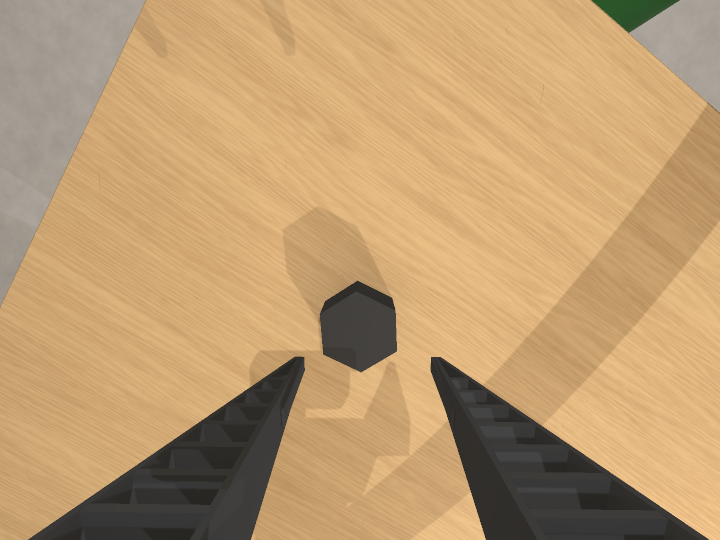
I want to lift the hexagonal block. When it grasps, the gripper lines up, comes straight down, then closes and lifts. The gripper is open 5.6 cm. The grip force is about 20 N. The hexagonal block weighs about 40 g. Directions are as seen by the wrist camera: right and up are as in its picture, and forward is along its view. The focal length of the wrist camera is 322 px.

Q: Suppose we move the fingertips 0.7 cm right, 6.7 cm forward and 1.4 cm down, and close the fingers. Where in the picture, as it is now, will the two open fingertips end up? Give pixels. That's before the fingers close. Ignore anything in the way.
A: (333, 355) and (418, 355)

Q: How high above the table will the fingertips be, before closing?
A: 1.1 cm

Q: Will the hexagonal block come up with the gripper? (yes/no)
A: no
